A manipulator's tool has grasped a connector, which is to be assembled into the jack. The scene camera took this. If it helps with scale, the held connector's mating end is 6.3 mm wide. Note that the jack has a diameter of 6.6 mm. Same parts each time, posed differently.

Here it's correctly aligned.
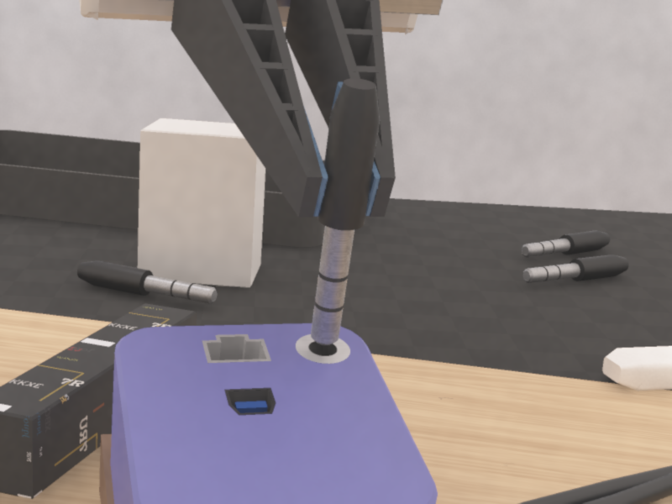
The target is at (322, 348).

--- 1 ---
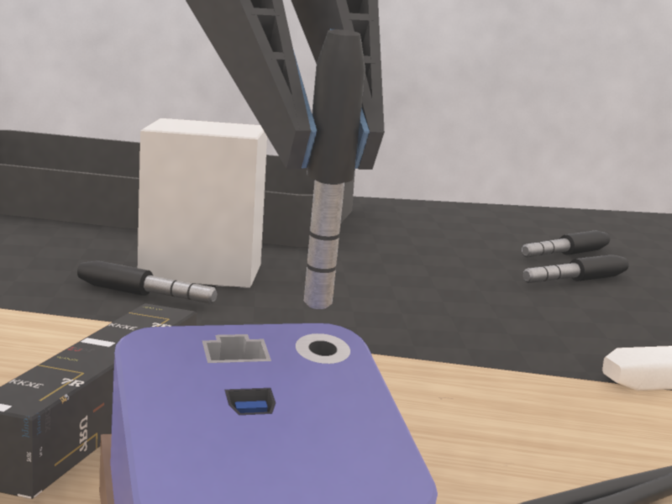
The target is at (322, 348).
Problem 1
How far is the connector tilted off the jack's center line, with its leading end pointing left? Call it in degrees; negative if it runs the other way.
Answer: -2.0

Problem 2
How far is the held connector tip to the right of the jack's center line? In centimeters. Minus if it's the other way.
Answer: -0.25

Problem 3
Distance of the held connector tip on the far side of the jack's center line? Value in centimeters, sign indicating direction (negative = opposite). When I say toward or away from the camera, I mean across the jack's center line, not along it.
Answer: 0.04
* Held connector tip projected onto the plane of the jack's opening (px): (312, 346)
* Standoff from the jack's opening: 1.08 cm

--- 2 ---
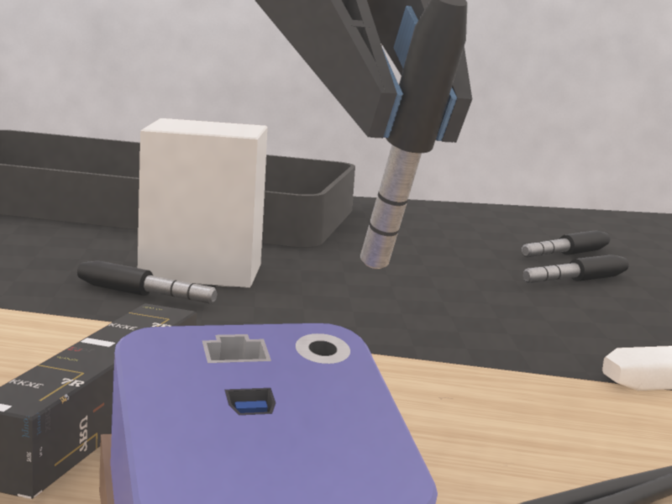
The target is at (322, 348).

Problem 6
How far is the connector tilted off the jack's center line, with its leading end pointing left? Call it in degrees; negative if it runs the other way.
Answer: 6.1

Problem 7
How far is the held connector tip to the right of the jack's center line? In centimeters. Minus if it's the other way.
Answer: 0.83

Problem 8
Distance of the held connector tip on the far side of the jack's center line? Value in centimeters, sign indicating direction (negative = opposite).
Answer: -0.02
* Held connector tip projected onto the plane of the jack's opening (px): (359, 354)
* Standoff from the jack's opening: 2.34 cm

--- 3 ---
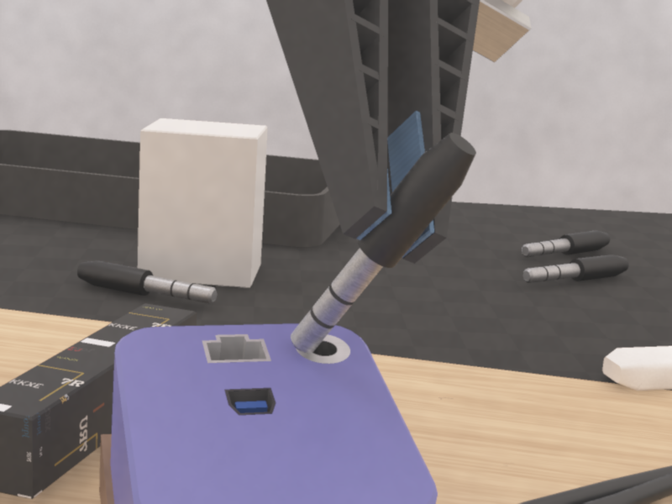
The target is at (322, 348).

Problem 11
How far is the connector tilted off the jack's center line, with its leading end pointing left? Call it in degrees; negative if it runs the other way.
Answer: 26.6

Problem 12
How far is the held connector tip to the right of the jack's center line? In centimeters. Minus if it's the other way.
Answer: -0.51

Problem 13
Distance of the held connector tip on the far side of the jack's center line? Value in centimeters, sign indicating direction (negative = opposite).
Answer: -0.17
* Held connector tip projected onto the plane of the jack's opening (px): (299, 349)
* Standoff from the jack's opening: 0.11 cm
